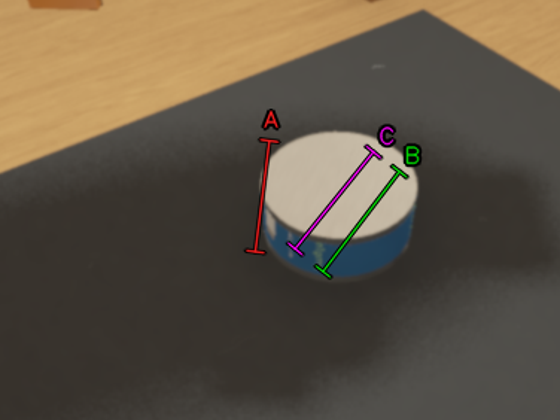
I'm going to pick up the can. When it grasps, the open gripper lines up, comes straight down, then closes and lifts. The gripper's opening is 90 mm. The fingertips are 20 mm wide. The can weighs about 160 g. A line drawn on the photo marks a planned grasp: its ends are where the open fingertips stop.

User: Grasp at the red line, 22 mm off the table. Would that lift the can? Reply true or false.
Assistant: false
